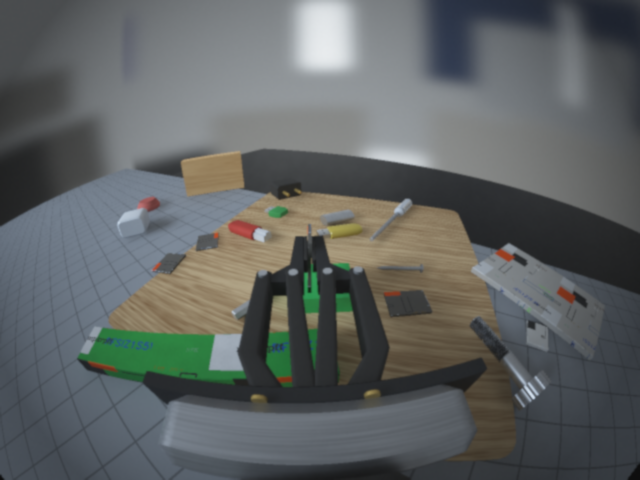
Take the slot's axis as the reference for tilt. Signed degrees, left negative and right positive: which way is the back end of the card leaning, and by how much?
+3°
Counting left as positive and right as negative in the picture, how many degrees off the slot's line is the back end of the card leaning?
-3°
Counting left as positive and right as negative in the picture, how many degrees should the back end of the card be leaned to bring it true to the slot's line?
3°
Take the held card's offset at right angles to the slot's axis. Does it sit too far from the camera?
No.
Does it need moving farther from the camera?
Yes.
